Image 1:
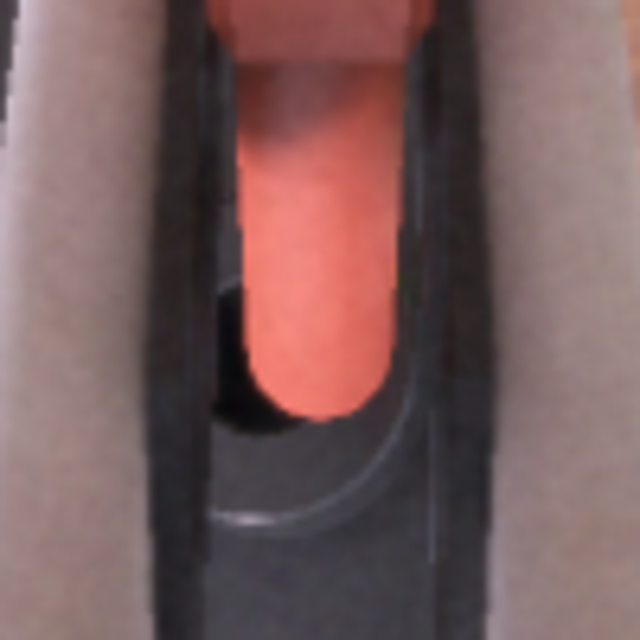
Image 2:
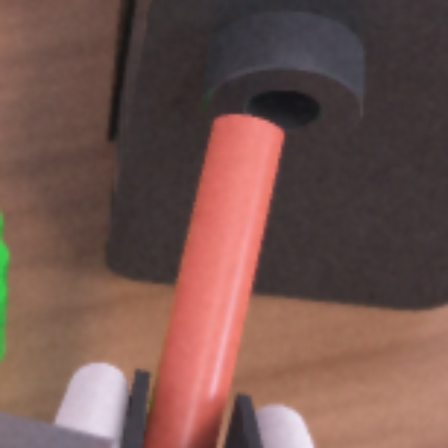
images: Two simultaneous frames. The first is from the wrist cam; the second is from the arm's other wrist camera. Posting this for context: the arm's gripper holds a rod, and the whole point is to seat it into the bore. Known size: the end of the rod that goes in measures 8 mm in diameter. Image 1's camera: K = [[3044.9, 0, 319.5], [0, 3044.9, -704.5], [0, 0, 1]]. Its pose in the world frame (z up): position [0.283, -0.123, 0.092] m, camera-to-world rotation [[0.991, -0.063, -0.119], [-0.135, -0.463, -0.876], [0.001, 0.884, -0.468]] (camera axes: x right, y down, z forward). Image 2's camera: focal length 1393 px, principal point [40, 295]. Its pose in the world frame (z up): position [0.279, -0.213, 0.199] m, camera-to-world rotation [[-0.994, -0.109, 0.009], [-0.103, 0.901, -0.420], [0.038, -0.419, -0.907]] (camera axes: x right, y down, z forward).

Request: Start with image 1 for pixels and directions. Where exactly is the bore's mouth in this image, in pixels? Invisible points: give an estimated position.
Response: [260, 353]

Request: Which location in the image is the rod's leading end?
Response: [319, 345]

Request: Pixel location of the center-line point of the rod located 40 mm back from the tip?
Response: [319, 35]

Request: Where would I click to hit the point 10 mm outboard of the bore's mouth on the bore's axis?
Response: [232, 323]

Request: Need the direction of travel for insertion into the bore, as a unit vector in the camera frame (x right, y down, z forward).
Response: [0.13, 0.46, 0.88]

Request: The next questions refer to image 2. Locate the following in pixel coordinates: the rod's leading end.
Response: [248, 130]

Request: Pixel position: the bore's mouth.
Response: [282, 112]

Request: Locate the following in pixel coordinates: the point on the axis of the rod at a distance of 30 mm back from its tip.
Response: [192, 383]

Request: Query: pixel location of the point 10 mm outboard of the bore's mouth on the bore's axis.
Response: [279, 188]

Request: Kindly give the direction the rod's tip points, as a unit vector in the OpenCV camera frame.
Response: [0.24, -0.94, 0.24]

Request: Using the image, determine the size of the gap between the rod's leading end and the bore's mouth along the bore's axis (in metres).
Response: 0.0029 m

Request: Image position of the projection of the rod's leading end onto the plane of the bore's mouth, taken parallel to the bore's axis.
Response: [249, 108]

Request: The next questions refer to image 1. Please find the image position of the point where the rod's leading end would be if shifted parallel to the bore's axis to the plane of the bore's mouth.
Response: [326, 353]

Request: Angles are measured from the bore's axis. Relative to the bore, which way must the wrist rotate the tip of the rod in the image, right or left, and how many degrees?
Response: Right, 8 degrees

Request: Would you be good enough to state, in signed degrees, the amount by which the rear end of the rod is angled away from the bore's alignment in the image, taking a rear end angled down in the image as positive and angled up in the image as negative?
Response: -11°

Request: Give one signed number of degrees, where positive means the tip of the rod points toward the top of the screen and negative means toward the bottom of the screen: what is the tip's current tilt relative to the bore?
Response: -11

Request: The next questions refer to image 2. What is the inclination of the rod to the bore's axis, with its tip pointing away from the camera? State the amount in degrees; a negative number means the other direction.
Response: -9
